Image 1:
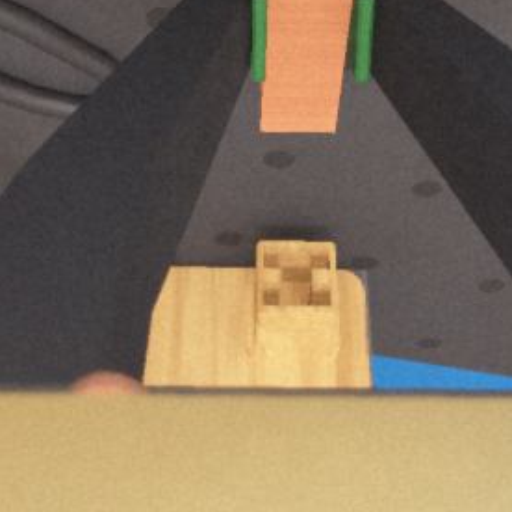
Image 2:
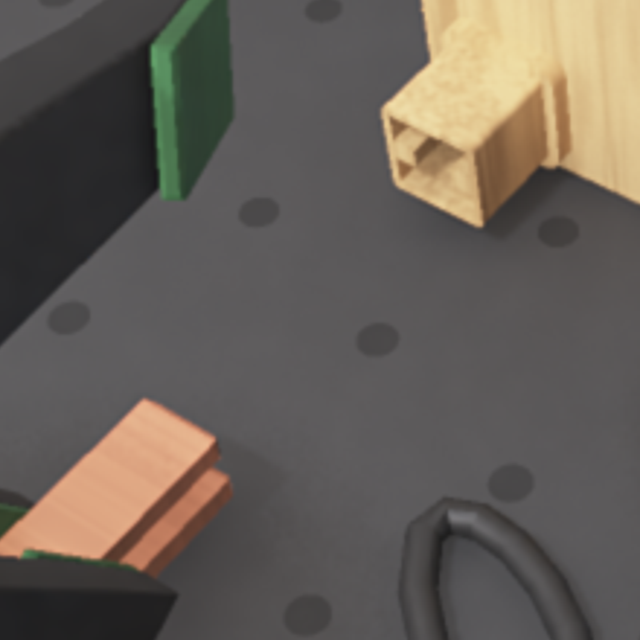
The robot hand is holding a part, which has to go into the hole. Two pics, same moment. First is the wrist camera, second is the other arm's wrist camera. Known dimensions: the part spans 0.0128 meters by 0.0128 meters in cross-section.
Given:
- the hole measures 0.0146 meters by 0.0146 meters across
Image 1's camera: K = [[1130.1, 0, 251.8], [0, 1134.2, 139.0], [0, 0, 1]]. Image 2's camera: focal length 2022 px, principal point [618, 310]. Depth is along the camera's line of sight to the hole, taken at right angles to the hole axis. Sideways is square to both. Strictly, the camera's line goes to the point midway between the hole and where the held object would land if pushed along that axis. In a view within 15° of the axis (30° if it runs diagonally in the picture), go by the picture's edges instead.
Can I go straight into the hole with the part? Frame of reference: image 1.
Not yet. Move the part 3 mm right and 2 mm toward the camera. Then slide it straight in.
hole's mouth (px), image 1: [296, 275]
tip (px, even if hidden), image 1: [296, 105]
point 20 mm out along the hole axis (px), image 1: [301, 227]
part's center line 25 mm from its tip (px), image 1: [304, 9]
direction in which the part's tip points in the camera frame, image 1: [-0.02, 0.58, 0.81]
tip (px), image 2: [193, 443]
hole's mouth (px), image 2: [432, 167]
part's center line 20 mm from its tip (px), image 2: [91, 547]
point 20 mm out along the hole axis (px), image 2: [349, 251]
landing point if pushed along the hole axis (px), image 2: [449, 184]
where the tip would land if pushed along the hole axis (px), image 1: [283, 267]
